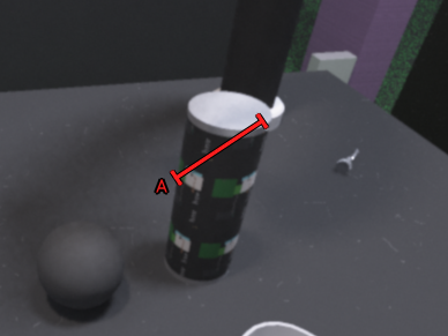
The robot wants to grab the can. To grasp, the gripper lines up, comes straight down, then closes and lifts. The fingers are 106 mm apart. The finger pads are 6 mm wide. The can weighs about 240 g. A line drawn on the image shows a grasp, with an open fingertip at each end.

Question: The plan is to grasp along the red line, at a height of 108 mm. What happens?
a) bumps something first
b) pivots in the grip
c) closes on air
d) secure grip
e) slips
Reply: d
